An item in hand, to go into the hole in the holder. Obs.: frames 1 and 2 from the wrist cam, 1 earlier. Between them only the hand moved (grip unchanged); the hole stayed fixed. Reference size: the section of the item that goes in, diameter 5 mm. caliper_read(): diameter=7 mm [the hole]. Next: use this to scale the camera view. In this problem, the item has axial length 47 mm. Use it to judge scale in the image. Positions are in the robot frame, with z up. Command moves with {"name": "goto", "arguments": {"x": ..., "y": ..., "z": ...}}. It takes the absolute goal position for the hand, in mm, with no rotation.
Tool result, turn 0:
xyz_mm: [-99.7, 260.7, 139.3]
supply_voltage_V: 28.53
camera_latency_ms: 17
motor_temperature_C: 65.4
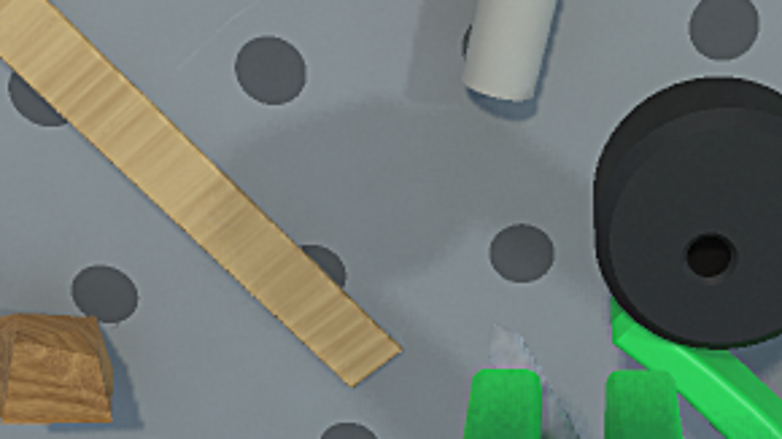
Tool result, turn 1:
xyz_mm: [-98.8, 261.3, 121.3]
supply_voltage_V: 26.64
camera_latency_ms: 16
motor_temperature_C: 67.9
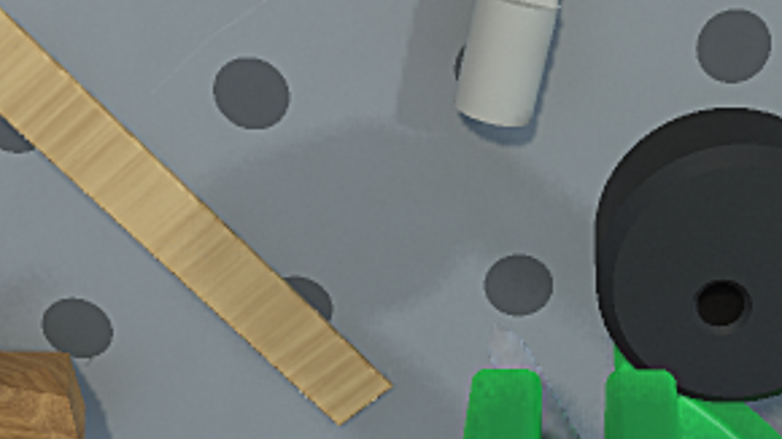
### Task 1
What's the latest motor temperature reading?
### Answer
67.9 C
